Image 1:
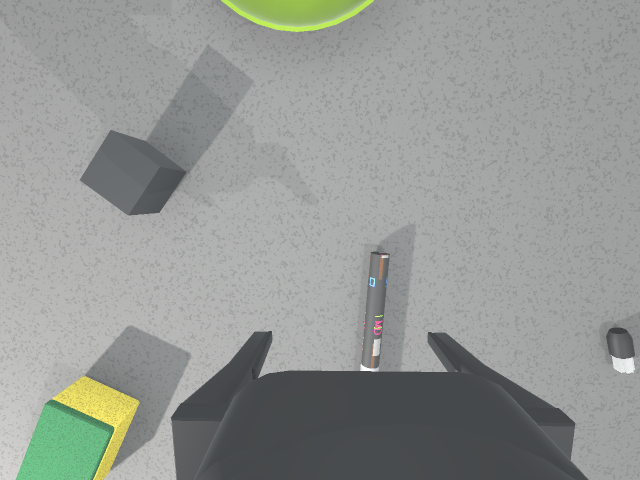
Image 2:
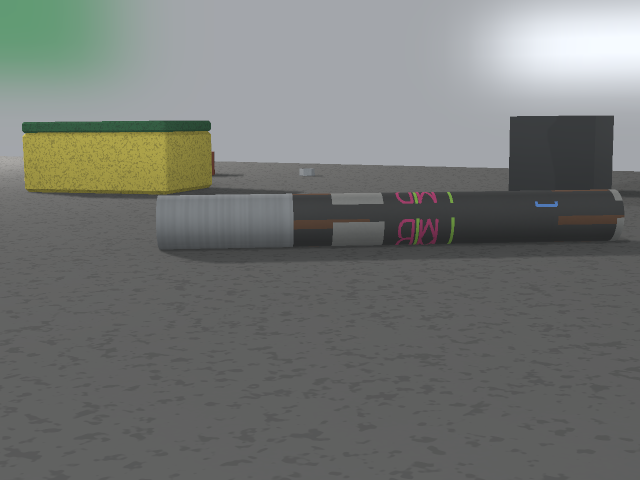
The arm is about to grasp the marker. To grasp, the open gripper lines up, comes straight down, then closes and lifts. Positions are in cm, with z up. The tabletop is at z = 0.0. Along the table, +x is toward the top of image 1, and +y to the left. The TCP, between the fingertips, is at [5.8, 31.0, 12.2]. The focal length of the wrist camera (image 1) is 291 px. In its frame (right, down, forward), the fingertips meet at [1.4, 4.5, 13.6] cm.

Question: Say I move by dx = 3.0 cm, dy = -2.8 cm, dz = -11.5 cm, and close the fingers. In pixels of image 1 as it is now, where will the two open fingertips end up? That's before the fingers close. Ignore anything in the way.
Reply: [329, 238] and [416, 238]

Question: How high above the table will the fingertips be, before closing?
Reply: 0.7 cm

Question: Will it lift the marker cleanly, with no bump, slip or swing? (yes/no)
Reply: no

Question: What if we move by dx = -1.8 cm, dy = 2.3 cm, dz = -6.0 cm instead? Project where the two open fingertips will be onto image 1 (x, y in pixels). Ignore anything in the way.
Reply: [256, 319] and [362, 319]

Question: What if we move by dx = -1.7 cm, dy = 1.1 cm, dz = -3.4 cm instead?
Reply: [266, 335] and [388, 336]

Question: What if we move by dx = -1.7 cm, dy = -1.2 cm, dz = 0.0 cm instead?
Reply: [298, 369] and [451, 370]
